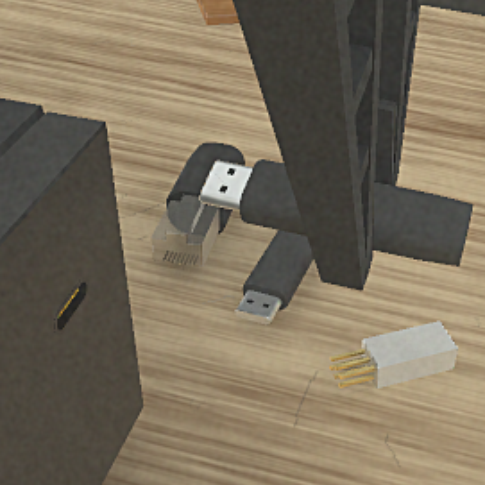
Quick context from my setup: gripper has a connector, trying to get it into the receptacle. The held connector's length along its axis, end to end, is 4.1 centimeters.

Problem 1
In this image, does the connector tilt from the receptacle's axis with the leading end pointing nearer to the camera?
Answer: No
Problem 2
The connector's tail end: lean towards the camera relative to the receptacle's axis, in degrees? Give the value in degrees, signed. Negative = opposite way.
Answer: 2
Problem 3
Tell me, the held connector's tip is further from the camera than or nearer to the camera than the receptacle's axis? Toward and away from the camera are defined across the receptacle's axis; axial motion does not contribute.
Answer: Further
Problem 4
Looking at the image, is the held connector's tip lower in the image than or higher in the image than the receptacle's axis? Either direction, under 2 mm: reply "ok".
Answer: Higher
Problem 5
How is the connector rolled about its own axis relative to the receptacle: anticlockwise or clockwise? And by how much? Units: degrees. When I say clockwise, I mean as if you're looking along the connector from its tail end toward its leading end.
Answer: 17 deg anticlockwise
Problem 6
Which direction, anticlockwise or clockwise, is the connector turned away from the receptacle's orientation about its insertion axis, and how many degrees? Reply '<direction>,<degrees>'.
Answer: anticlockwise,17
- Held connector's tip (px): (208, 181)
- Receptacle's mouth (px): (72, 305)
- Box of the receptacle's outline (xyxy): [56, 281, 86, 330]
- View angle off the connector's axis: 71 deg
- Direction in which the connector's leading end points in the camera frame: [-0.97, -0.21, 0.14]
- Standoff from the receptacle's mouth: 8 mm
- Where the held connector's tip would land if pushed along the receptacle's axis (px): (158, 172)
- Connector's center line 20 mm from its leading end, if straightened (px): (331, 203)
